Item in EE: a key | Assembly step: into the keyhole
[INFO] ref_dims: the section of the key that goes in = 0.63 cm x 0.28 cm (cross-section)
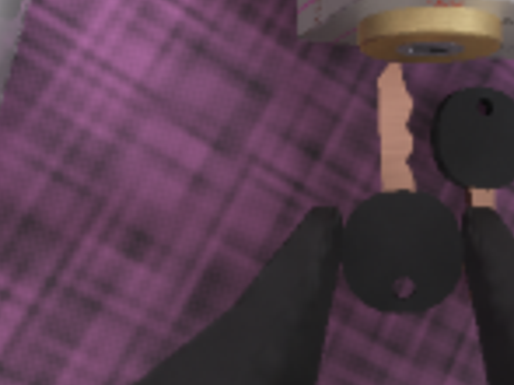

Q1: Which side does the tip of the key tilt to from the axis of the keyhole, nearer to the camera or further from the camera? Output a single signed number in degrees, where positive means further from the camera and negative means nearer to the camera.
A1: -4

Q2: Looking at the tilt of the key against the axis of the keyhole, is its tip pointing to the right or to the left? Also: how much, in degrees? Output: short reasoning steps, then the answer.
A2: Tip at (394, 64)
30 mm back along its center line: (401, 226)
If it were straight, that would be at (396, 227)
The difference has a component of 4.3 px to the right
At about 5.5 px/mm, that's 4.3 / 5.5 = 0.8 mm
Its tail end leans asin(0.8 / 30) = 2° that way, so its tip points to the left
=> 2° left
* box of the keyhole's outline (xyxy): [409, 45, 450, 52]
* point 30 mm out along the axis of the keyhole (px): (433, 217)
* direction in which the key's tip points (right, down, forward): [-0.04, -1.00, 0.08]
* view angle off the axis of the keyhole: 77°
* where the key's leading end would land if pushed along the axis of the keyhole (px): (394, 56)
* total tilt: 4°
